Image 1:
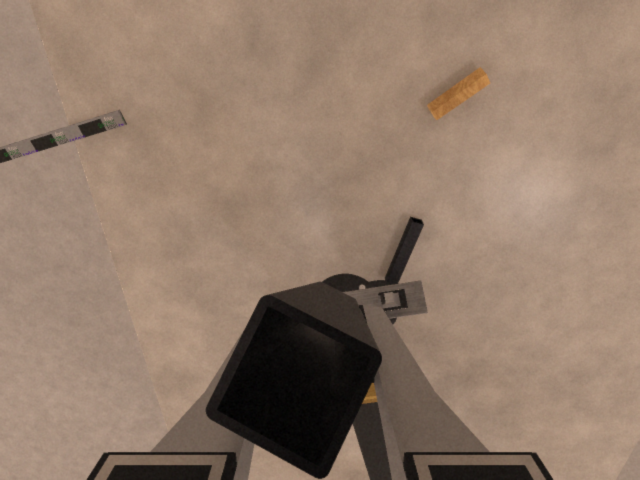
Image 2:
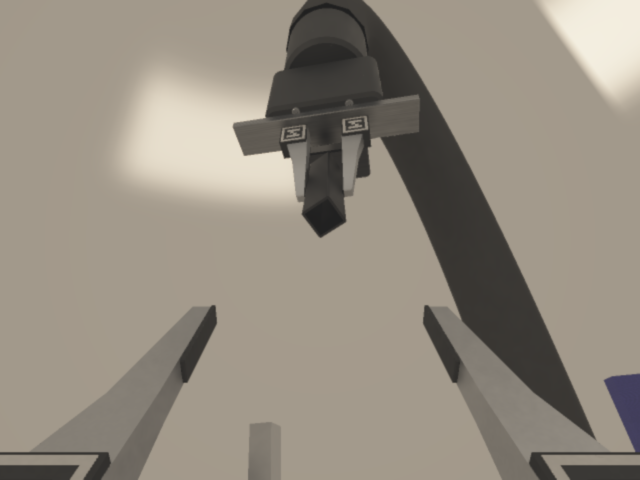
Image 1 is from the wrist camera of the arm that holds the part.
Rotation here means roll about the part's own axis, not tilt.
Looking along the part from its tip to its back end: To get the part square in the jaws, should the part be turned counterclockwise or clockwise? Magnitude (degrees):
Clockwise, 26°
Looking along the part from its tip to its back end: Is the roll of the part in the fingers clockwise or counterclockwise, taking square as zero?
Counterclockwise
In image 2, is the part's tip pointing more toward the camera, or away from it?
Toward
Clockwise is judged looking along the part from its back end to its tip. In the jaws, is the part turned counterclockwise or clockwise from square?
Clockwise
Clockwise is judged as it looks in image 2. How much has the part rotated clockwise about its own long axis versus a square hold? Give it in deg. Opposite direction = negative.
-26
